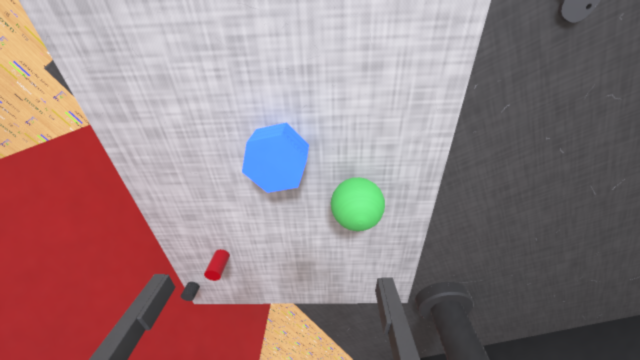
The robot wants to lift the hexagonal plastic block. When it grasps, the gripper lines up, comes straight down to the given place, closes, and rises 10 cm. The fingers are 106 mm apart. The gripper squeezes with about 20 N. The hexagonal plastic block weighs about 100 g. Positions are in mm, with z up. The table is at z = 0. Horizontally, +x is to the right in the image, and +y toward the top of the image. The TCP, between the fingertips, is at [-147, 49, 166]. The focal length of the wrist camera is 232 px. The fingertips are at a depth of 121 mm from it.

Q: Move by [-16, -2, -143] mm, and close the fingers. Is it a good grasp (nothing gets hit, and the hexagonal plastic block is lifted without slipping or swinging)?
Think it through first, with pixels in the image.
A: Open fingertips: [233, 160] and [334, 160]
Their height above the table: 24 mm
Way in: clear.
The fingers overlap it by 13 mm from their tips.
Width at the pads: 64 mm
Once gripped, the pads press on it about 15° from head-on.
Weight: about 100 g
Center of mass: [276, 157], 1 mm horizontally from the middle of where it's gripped
The pads can hold that.
Answer: Yes.

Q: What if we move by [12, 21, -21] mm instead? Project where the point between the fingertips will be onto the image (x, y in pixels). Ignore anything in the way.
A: [299, 223]

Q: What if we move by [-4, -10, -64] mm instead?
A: [285, 216]
